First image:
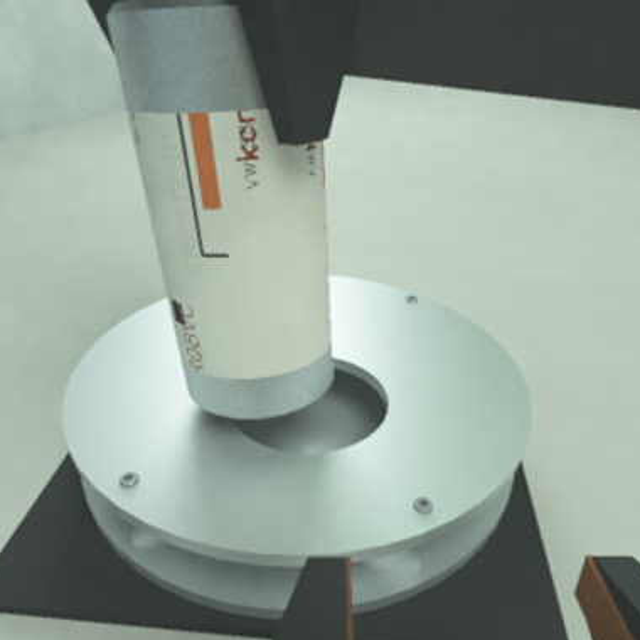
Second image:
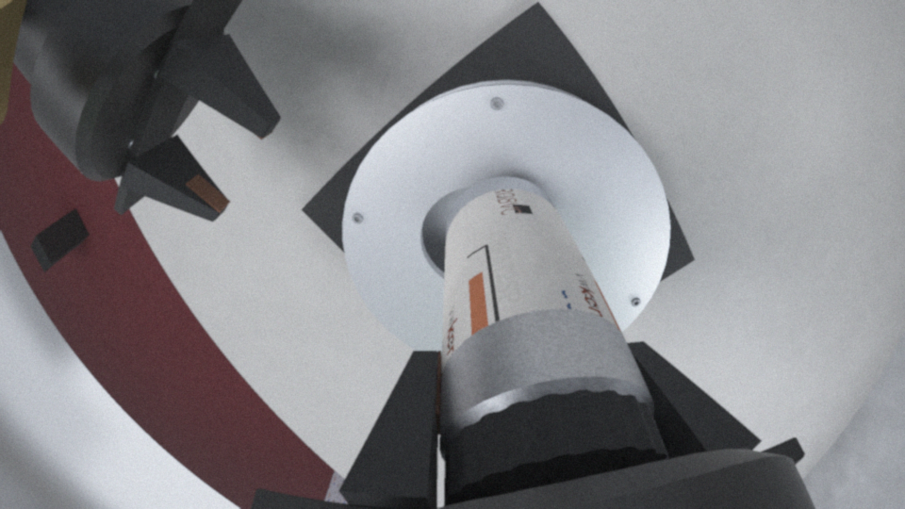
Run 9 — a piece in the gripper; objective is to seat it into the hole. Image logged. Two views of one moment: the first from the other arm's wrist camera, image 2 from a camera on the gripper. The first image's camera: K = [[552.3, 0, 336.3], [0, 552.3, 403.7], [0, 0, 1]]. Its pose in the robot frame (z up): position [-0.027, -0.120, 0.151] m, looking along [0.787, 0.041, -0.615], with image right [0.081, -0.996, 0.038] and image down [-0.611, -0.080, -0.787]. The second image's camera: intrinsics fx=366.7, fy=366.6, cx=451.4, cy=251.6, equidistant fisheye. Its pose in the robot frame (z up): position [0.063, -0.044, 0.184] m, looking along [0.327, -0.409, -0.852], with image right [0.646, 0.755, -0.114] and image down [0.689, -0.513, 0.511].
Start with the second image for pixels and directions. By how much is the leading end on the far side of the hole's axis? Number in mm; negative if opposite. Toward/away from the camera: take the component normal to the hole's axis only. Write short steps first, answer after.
The second image: leading end at [502, 228], hole at [479, 242]
The first image: leading end at [261, 381], hole at [308, 398]
Let g be the gap along the axis, d the offset away from the second image's camera, and s the offset to the right in the second image
s ≈ 10.2 mm
In the second image it looks -7.3 mm out along the axis: 0.49 g + 0.87 d - 0.05 s = -7.3
In the first image it looks 5.5 mm out along the axis: 0.79 g + 0.42 d + 0.44 s = 5.5
Solving: g = 7.8 mm, d = -12.2 mm
Final answer: -12.2
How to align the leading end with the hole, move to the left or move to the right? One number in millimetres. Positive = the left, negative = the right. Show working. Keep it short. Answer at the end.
Leading end at [502, 228], hole at [479, 242]
Gap along the axis ≈ 7.5 mm
Pushed straight in, it lands at [502, 220]
Its miss has a component of 22.1 px to the right
Scale that way ≈ 2.17 px/mm
Offset = 22.1 / 2.17 = 10.2 mm
Final answer: 10.2
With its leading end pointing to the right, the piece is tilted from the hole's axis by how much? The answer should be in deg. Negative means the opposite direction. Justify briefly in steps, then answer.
Leading end at [502, 228]
50 mm back along its center line: [520, 301]
If it were straight, that would be at [503, 299]
The difference has a component of 17.2 px to the right
At about 3.12 px/mm, that's 17.2 / 3.12 = 5.5 mm
Its rear end leans asin(5.5 / 50) = 6° that way, so its leading end points to the left
Final answer: -6
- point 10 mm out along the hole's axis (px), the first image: [308, 374]
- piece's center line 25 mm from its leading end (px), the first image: [252, 312]
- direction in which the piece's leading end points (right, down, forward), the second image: [0.00, -0.52, 0.85]
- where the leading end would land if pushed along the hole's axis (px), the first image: [262, 399]
